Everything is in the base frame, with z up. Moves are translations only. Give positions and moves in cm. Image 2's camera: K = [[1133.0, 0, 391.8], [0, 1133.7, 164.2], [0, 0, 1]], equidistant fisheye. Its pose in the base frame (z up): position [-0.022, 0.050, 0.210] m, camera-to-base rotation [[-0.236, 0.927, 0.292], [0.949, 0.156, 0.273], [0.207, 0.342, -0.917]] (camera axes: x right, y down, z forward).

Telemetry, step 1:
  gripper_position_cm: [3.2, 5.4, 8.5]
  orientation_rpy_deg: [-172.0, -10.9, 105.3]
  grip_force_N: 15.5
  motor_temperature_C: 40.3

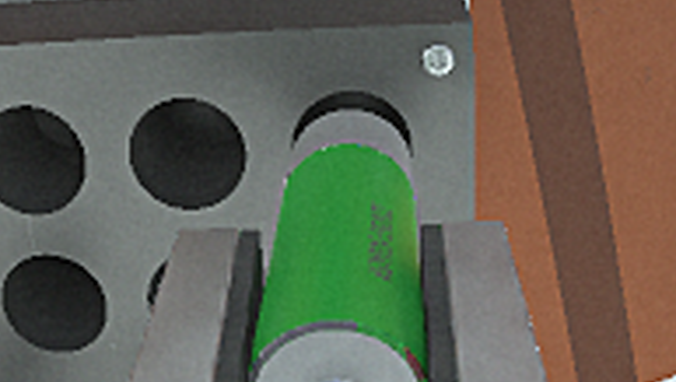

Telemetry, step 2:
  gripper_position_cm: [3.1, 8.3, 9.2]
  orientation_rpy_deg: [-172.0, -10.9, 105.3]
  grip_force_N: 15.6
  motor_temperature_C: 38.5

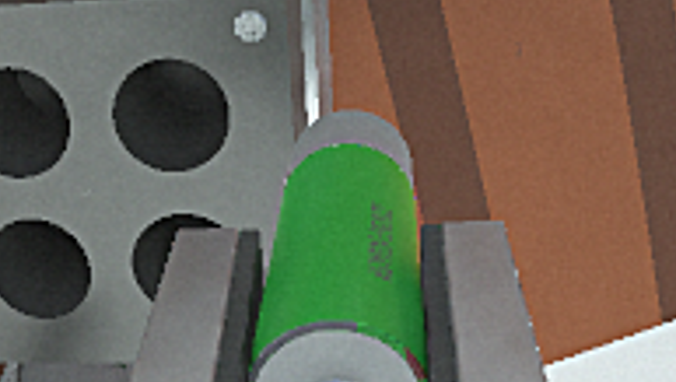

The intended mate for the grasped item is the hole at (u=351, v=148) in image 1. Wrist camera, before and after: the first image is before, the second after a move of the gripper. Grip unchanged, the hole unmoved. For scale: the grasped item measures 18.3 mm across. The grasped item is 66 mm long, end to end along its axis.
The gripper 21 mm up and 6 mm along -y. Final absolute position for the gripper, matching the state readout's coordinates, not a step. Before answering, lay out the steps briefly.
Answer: Now at [3.1, 8.3, 9.2]
Move by [0.0, -0.6, 2.1]
x: 3.1 + 0.0 = 3.1
y: 8.3 - 0.6 = 7.7
z: 9.2 + 2.1 = 11.3
=> [3.1, 7.7, 11.3]
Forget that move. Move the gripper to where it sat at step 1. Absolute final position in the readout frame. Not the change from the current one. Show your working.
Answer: Now at [3.1, 8.3, 9.2]
Move by [0.1, -2.9, -0.7]
x: 3.1 + 0.1 = 3.2
y: 8.3 - 2.9 = 5.4
z: 9.2 - 0.7 = 8.5
=> [3.2, 5.4, 8.5]
